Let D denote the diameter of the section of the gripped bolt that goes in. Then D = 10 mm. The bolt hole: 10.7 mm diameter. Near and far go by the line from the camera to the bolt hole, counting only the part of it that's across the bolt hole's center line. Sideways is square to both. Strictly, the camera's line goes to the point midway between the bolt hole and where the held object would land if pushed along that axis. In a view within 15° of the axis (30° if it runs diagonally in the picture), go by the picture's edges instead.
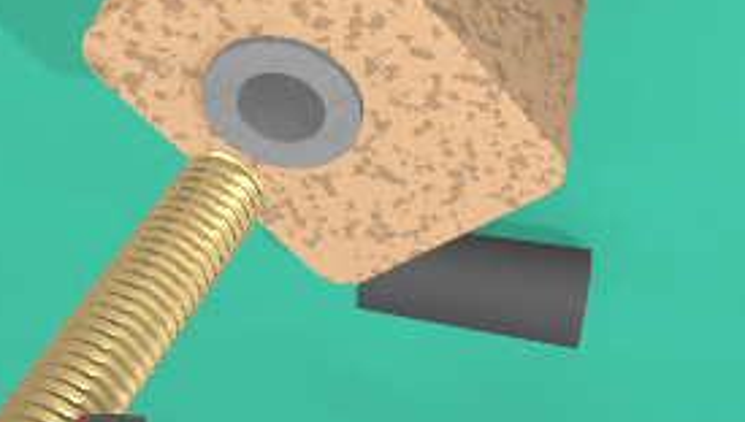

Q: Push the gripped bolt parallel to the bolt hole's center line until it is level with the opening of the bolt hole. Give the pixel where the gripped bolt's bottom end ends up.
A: [258, 101]
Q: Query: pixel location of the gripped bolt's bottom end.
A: [228, 183]
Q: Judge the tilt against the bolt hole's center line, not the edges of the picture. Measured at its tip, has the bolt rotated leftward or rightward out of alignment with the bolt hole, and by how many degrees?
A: Rightward, 11.7°
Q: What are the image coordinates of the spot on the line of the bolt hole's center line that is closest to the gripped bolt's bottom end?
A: [252, 190]
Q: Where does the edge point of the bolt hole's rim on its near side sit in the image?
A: [293, 76]
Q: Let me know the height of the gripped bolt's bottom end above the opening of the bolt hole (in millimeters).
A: 14.5
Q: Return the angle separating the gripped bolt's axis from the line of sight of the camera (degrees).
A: 51.1
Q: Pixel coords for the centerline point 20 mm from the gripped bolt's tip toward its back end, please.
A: [137, 308]
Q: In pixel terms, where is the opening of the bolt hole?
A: [281, 108]
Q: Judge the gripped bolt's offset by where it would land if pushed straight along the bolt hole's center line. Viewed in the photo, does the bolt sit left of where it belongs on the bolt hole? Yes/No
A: Yes
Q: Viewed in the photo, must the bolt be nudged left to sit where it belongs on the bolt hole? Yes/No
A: No
